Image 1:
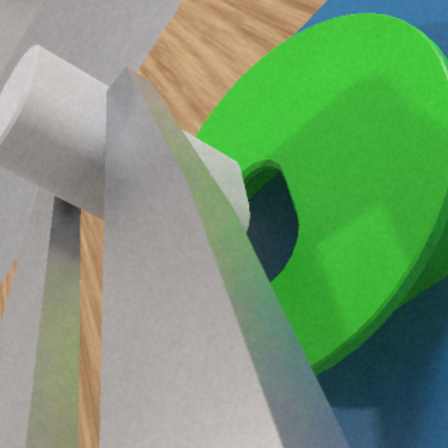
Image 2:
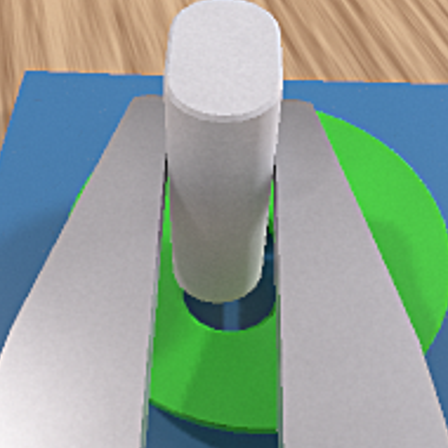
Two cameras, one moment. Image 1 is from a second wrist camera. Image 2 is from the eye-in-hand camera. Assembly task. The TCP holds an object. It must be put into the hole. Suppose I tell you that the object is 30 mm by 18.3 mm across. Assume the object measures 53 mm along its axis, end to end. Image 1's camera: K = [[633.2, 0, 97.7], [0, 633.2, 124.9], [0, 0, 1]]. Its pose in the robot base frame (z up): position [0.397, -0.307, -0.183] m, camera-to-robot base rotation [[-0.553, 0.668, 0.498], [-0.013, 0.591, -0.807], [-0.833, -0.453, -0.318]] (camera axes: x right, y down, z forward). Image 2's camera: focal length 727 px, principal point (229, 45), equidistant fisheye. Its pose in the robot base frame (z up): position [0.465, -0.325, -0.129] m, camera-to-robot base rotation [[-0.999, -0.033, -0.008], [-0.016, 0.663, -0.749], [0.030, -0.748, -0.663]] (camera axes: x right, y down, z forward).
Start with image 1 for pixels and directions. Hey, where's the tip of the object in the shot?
(219, 213)
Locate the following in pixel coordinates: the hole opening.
(254, 221)
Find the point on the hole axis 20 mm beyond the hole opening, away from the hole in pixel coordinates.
(183, 183)
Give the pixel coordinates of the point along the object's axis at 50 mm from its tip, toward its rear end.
(23, 105)
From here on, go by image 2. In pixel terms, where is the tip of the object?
(218, 243)
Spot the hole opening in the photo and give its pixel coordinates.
(230, 264)
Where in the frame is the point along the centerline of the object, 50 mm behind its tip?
(223, 66)
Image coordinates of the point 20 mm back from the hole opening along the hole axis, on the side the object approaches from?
(233, 212)
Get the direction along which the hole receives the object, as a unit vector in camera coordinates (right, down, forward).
[-0.03, 0.75, 0.66]
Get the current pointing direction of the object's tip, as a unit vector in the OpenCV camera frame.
[-0.03, 0.77, 0.64]
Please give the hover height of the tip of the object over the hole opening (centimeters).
0.78 cm
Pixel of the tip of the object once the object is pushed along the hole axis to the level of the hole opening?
(217, 262)
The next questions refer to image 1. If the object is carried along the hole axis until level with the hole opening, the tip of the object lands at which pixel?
(246, 227)
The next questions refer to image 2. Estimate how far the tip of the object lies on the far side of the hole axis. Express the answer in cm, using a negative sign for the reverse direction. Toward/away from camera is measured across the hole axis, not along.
0.04
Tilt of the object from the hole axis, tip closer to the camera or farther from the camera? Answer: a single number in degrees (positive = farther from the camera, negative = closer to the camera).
-2
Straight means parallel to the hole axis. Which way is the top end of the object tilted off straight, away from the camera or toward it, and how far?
Away from the camera, 2 degrees
